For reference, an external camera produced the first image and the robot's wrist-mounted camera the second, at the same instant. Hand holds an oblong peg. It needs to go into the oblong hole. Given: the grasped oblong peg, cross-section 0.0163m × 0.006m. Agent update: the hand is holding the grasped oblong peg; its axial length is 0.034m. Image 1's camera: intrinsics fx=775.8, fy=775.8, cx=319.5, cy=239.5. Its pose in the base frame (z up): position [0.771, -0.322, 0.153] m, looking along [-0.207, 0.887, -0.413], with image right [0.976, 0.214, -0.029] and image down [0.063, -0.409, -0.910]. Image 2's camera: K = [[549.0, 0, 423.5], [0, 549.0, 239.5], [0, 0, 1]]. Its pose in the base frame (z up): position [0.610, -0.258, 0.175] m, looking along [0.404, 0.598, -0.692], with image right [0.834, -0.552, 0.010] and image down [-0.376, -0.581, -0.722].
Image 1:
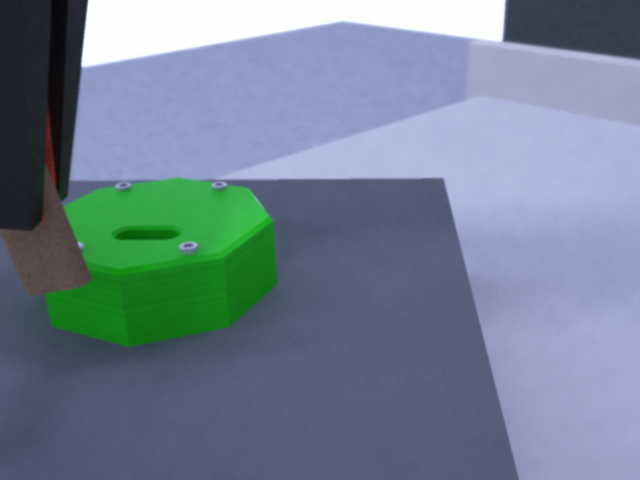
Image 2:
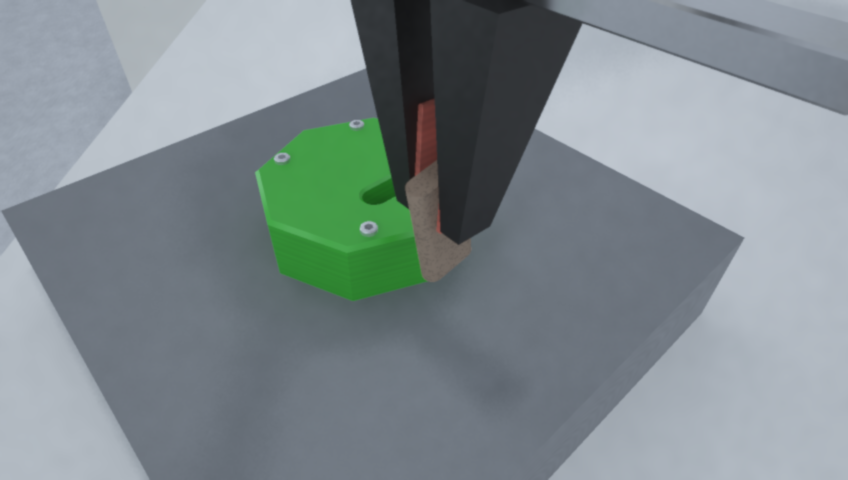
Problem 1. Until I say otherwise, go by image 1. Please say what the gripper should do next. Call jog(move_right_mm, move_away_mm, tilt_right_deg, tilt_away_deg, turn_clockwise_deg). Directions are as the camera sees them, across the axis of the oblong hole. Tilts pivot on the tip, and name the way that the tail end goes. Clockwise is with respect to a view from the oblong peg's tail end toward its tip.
jog(23.8, 31.7, 11, -2, 0)

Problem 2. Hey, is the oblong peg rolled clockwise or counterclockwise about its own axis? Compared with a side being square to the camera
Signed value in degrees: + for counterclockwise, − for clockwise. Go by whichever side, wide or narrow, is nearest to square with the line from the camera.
-30
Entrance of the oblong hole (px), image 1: (147, 232)
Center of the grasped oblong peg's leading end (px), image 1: (59, 285)
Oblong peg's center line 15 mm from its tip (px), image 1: (35, 230)
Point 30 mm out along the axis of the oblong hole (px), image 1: (133, 130)
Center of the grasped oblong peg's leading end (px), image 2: (446, 260)
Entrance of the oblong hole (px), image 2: (387, 187)
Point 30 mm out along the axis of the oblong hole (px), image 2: (383, 103)
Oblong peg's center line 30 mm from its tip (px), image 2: (437, 185)
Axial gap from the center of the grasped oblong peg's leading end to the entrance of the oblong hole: 3 mm
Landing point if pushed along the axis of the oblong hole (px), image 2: (446, 268)
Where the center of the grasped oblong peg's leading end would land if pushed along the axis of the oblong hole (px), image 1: (61, 297)
